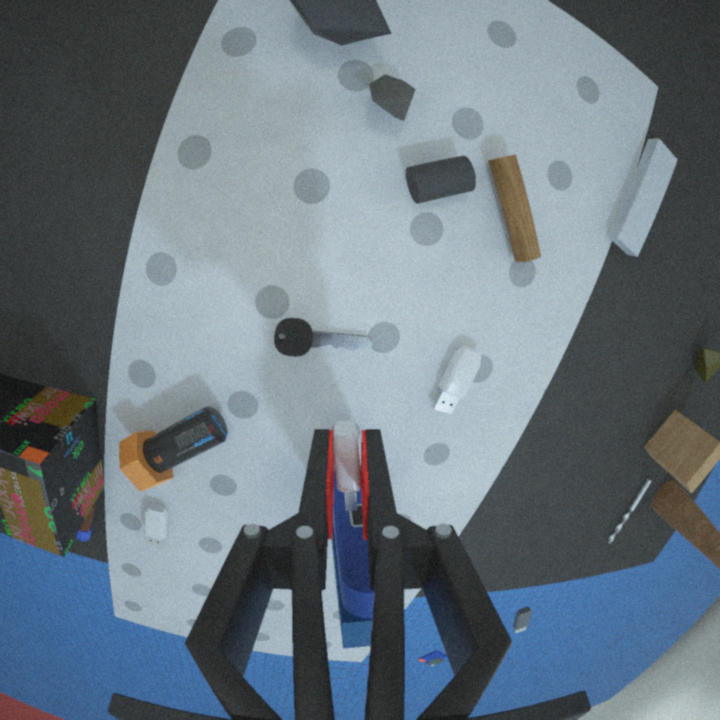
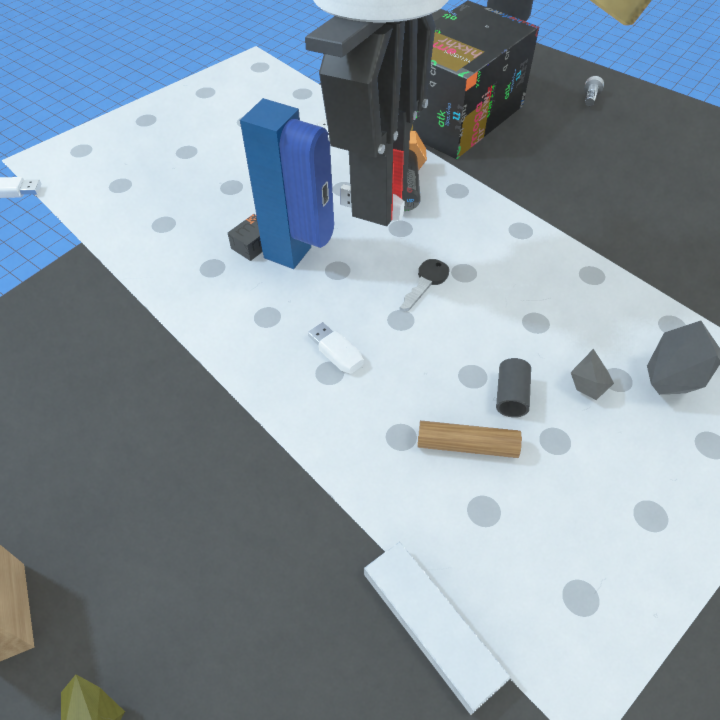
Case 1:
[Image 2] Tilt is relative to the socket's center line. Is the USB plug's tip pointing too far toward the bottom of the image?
Yes
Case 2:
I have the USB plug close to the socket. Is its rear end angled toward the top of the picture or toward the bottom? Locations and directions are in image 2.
Top
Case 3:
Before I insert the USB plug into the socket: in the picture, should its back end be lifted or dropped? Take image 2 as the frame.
Dropped
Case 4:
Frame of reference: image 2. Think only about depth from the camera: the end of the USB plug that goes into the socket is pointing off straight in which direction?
Toward the camera
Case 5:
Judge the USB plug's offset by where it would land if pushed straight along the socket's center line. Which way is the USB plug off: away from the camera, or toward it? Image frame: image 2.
away
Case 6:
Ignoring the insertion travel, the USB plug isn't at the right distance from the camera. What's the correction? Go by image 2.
Bring it closer to the camera.
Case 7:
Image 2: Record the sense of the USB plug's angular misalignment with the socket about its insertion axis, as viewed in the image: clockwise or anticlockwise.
clockwise
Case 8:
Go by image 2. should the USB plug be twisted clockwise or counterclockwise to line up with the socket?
counterclockwise
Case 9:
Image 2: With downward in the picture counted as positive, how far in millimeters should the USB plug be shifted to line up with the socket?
+2.7 mm
